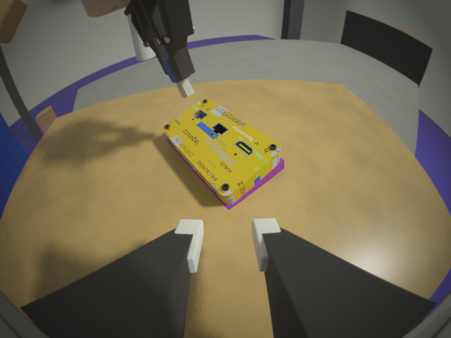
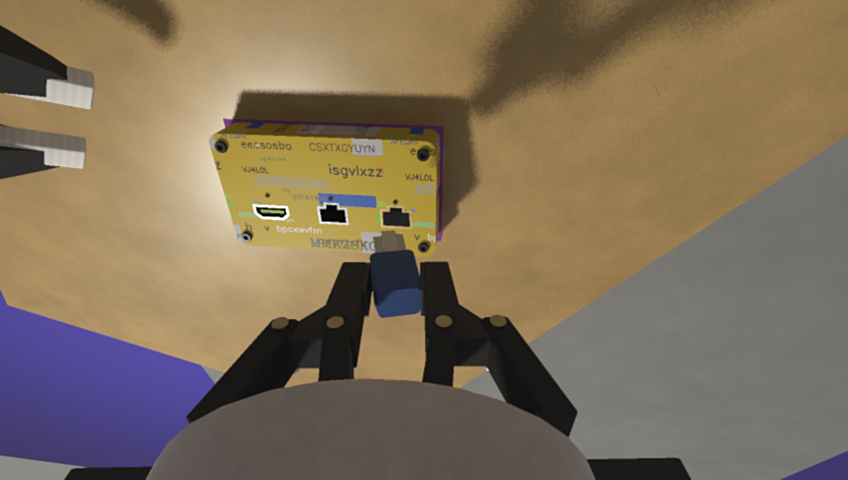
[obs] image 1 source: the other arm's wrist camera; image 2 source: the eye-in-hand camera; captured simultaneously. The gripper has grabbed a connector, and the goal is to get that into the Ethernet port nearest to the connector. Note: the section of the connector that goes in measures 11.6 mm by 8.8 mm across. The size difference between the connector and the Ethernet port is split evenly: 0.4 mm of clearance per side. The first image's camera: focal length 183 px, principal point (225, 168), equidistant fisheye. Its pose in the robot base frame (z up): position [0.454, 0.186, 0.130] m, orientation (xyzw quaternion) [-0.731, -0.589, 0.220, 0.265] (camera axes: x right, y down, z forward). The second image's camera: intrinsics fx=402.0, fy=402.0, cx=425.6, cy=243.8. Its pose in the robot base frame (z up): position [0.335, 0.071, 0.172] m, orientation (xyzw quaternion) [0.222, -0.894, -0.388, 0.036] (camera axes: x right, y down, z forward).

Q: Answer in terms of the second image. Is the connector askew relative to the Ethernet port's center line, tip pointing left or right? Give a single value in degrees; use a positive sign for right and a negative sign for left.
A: -16
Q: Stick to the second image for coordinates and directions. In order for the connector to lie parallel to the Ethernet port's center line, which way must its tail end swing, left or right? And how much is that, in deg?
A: 16° left
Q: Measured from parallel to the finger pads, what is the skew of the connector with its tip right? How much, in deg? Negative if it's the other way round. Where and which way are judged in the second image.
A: -9
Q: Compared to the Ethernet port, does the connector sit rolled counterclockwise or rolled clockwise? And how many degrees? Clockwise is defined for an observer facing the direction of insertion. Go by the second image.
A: 0°
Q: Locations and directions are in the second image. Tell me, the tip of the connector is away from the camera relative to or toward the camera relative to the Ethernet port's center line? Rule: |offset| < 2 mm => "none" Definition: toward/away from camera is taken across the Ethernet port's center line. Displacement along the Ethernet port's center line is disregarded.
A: Toward
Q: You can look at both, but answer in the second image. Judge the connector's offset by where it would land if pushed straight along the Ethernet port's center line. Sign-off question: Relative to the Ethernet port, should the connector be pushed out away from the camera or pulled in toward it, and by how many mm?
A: Out away from the camera, 3.7 mm
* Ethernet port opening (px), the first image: (200, 114)
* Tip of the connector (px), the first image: (188, 94)
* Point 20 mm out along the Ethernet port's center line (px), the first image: (194, 97)
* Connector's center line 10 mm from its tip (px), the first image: (183, 84)
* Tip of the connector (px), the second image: (388, 242)
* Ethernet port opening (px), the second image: (396, 219)
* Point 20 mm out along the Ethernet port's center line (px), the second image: (387, 243)
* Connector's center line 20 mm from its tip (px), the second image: (393, 273)
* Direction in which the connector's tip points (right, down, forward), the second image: [-0.17, -0.55, 0.82]
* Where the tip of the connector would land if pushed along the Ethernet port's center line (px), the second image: (398, 212)
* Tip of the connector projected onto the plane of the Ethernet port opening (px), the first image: (197, 115)
